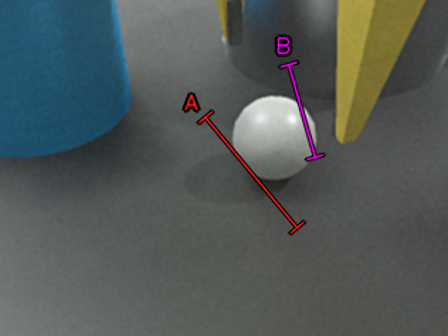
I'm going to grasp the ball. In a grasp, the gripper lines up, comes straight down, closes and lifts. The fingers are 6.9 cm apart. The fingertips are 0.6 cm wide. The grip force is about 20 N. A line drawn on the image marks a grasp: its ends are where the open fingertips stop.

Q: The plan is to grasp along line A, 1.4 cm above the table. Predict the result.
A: A finger catches its edge, and pushes it aside.
